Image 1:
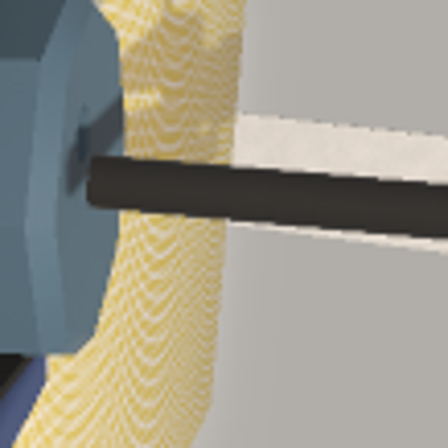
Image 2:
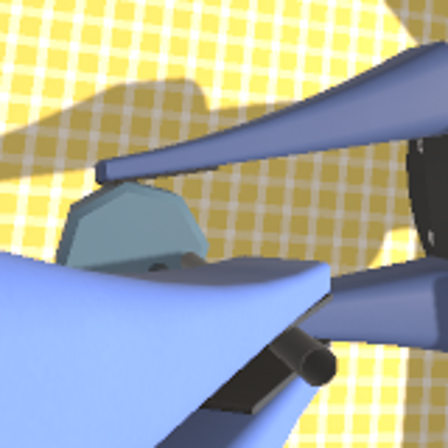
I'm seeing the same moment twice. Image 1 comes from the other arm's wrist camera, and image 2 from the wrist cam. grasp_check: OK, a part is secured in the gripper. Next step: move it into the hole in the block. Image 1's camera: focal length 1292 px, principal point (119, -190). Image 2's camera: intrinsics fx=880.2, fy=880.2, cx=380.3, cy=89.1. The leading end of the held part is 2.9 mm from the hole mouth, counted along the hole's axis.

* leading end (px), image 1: (92, 180)
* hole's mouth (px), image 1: (83, 133)
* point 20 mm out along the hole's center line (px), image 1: (269, 143)
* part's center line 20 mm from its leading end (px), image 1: (292, 198)
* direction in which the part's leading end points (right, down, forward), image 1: [-0.98, -0.03, 0.18]
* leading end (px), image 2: (189, 261)
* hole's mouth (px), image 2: (158, 273)
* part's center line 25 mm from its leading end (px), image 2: (202, 271)
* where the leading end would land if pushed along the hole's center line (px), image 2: (188, 259)
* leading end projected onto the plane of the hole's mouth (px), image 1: (64, 179)
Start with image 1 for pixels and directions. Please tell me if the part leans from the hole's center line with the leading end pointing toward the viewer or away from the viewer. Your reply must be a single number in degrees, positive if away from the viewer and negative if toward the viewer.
-1
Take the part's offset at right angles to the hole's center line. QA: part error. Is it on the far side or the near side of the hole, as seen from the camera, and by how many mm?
Near side, 7.5 mm
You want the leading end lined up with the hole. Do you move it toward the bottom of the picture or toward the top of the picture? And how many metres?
0.0047 m up
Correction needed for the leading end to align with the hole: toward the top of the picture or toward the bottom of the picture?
up
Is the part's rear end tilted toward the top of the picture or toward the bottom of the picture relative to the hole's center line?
down
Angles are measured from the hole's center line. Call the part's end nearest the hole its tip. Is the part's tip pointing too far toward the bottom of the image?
No
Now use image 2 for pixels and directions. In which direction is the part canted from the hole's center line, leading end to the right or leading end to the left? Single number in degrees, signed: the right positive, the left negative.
+1
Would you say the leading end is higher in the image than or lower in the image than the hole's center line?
higher
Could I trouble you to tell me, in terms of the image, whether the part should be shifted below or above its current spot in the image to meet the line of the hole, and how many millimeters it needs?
Below, 3.5 mm
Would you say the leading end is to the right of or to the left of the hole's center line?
right
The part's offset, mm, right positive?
8.1 mm
